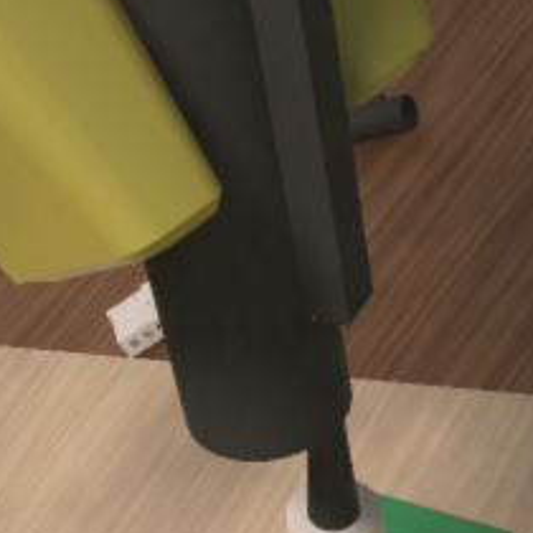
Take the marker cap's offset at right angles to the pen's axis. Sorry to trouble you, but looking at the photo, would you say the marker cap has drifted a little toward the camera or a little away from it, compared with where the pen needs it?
toward
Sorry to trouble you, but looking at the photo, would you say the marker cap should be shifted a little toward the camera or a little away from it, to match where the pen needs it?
away
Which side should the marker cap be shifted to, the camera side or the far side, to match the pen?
The far side, 3 mm.
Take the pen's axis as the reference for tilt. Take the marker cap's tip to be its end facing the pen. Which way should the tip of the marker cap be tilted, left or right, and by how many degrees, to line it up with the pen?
Left, 4 degrees
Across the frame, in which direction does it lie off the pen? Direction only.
left
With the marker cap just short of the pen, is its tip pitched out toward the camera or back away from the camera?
Out toward the camera
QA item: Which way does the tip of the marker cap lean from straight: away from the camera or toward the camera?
The tip leans 4° toward the camera.
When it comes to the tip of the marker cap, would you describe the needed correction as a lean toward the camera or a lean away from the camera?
Away
